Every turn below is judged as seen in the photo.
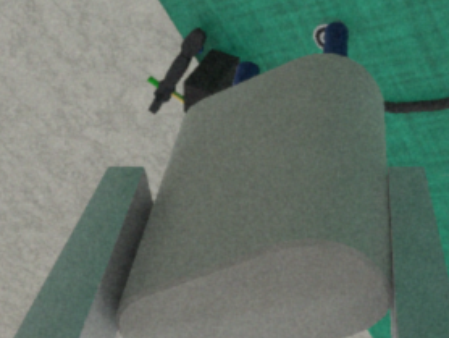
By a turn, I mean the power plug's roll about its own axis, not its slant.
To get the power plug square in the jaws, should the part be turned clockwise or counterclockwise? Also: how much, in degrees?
Clockwise, 27.6°
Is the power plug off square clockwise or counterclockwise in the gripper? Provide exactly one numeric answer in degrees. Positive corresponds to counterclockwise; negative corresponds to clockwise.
27.6
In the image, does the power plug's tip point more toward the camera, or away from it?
Away
